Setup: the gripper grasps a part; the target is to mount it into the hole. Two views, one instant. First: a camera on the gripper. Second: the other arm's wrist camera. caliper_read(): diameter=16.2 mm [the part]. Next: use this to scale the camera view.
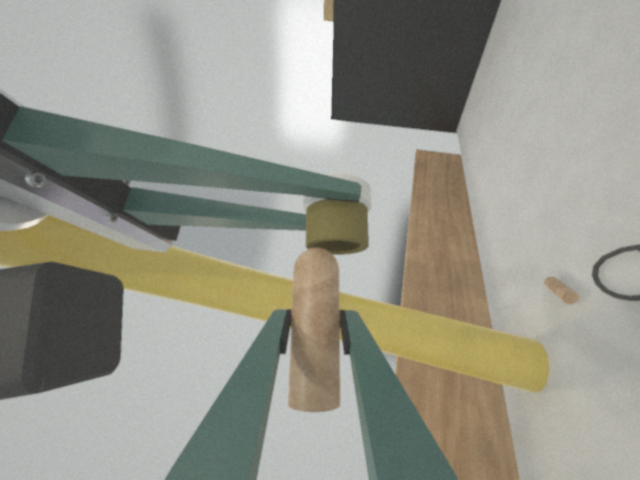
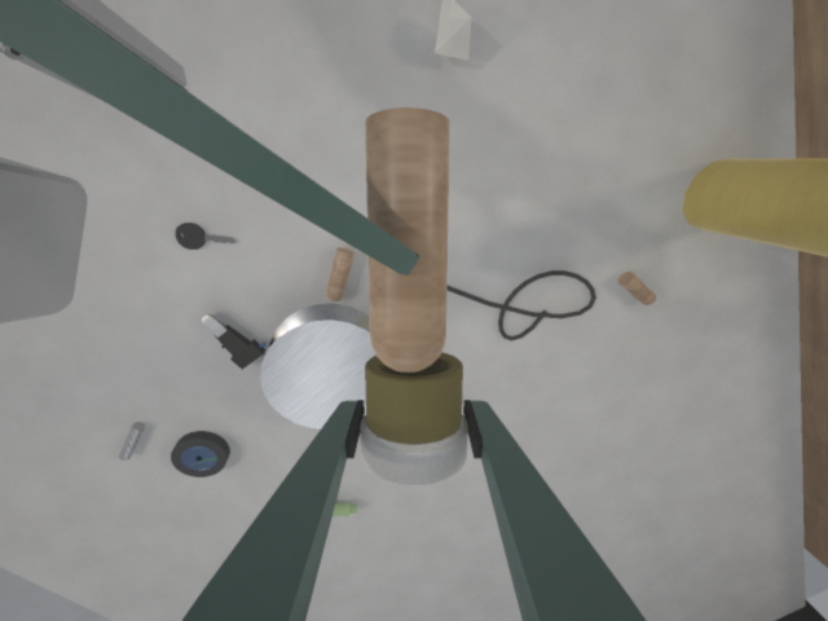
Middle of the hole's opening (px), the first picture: (336, 247)
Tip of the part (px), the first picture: (316, 248)
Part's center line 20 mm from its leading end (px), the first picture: (315, 305)
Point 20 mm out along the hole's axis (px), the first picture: (337, 303)
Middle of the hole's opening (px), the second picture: (413, 362)
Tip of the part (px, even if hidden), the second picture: (408, 369)
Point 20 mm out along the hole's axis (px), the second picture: (413, 278)
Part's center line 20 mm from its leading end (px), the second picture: (408, 277)
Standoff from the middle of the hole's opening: 0.001 m
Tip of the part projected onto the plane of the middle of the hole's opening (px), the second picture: (408, 373)
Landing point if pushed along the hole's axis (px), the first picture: (316, 246)
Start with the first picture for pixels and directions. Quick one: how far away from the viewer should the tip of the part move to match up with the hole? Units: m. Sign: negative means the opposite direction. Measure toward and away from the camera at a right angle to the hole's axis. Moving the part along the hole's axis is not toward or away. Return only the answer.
0.002
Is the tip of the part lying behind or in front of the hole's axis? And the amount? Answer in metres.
0.002 m in front
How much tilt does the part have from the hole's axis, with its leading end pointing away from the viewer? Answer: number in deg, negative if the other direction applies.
0
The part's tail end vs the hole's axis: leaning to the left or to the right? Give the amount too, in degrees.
0°
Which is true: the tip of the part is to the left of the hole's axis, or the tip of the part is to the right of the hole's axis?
Left
